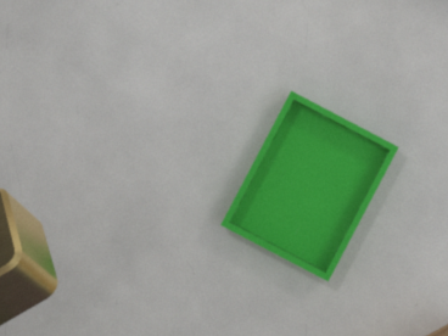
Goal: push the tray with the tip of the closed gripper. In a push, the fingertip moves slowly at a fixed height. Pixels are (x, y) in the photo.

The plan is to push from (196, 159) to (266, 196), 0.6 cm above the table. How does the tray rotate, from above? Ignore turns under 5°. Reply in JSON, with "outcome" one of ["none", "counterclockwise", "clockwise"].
{"outcome": "counterclockwise"}

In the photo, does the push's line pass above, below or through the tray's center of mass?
Below it

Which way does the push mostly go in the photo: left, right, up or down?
right
